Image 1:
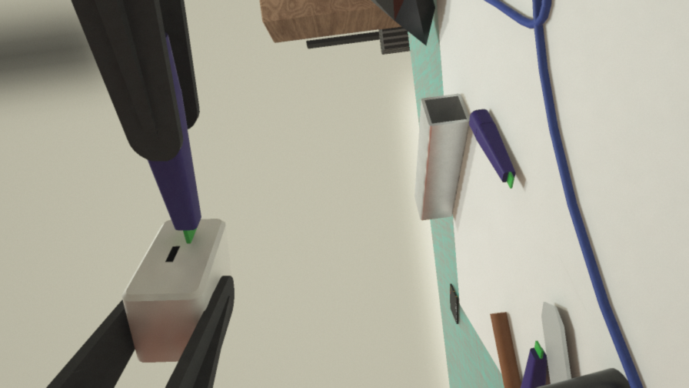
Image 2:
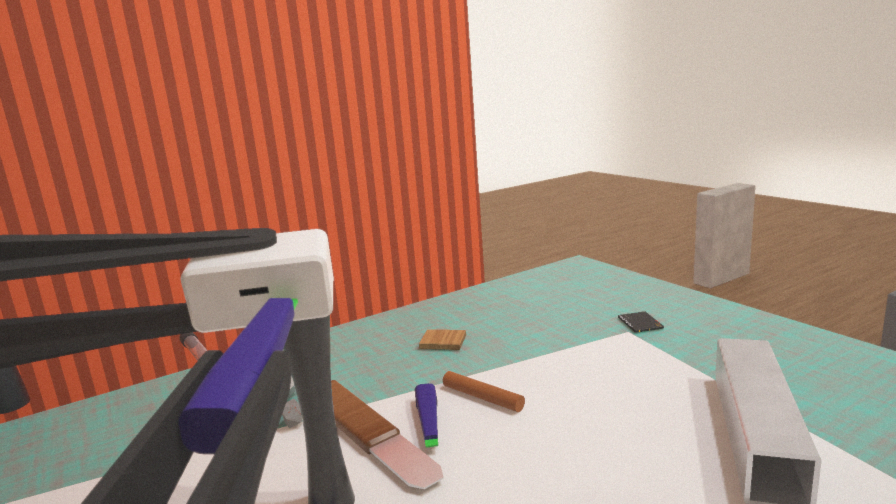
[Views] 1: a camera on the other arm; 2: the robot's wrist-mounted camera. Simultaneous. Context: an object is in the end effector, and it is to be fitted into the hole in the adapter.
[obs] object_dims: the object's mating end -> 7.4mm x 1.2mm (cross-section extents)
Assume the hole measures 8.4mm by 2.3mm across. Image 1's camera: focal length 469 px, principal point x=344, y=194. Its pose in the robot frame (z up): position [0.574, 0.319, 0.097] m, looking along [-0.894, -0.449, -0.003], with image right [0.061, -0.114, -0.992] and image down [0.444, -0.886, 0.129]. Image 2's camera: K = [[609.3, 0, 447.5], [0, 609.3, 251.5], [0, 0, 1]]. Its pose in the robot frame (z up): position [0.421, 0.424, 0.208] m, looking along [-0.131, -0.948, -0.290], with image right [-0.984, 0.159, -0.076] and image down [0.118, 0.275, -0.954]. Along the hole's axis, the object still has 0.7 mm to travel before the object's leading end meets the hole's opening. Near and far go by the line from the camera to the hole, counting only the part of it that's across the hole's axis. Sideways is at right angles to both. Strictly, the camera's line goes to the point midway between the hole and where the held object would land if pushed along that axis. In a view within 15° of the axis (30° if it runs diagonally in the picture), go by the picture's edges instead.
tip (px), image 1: x=192, y=236
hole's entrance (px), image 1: x=172, y=253
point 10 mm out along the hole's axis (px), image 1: x=167, y=224
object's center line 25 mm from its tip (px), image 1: x=173, y=168
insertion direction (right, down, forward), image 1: [-0.01, 0.90, 0.44]
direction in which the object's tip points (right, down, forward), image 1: [0.01, 0.81, 0.59]
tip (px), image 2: x=285, y=299
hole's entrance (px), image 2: x=254, y=291
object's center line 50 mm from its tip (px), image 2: x=230, y=400
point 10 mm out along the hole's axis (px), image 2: x=249, y=307
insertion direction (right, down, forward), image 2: [-0.17, -0.39, 0.90]
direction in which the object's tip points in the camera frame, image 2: [0.00, -0.37, 0.93]
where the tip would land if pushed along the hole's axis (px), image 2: x=285, y=298
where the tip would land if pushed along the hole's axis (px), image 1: x=192, y=238
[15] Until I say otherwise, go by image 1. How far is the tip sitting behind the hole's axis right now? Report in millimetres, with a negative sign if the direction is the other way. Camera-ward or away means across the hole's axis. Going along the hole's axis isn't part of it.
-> 7.0
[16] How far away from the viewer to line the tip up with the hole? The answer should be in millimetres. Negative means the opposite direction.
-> -7.0
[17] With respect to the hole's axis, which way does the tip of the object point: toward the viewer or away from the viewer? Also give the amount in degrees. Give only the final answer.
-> away, 8.4°
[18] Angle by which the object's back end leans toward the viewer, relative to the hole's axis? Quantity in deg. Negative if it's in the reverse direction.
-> 8.4
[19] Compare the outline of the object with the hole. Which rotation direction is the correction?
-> Counterclockwise
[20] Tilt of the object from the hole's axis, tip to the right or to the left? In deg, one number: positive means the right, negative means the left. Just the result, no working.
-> 4.9
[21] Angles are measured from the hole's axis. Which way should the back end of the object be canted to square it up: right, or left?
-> It should be canted right.
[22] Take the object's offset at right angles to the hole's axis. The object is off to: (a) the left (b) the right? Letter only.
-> b
